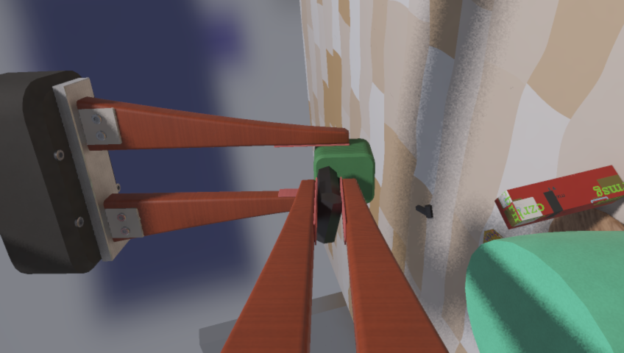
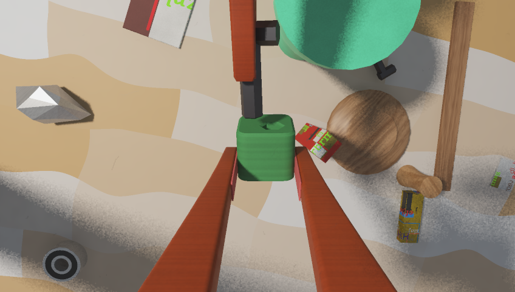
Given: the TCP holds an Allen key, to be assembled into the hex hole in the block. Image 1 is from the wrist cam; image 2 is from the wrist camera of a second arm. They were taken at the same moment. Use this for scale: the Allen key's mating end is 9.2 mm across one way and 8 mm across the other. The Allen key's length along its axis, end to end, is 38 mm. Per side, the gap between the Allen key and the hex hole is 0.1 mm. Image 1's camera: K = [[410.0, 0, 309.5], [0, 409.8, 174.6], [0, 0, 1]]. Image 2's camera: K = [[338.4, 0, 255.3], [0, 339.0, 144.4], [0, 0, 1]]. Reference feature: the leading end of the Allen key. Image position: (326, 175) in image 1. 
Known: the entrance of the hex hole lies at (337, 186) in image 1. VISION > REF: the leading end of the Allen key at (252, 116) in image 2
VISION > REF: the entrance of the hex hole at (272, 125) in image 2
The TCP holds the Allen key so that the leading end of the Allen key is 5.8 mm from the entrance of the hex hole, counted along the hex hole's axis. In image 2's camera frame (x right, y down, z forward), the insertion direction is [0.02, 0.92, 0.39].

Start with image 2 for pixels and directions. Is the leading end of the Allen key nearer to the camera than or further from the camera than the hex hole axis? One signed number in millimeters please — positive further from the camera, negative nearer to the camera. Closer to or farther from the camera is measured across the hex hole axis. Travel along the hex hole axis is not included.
-4.4

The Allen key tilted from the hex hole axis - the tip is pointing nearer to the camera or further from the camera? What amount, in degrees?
Nearer, 2 degrees

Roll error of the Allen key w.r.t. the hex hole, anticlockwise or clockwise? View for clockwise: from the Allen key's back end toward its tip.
Clockwise

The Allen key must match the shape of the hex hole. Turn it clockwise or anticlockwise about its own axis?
Anticlockwise

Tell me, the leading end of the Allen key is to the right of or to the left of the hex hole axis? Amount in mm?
Left, 8.5 mm

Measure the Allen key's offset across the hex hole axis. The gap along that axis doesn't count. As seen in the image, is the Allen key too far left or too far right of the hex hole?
Too far left

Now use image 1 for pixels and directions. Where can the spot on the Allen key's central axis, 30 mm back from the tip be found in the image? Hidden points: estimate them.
(329, 205)

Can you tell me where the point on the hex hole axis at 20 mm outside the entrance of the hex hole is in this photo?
(338, 207)

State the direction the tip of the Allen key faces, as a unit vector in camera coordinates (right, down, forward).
[0.00, -0.37, 0.93]

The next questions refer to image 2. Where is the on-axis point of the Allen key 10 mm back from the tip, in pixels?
(251, 92)

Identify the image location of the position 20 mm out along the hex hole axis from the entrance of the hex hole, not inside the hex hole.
(272, 80)

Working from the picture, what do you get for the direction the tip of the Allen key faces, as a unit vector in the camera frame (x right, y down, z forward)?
[0.04, 0.93, 0.37]

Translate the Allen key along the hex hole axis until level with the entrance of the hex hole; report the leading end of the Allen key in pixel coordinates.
(252, 129)

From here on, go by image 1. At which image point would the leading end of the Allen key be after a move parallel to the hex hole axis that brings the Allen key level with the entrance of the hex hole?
(326, 170)
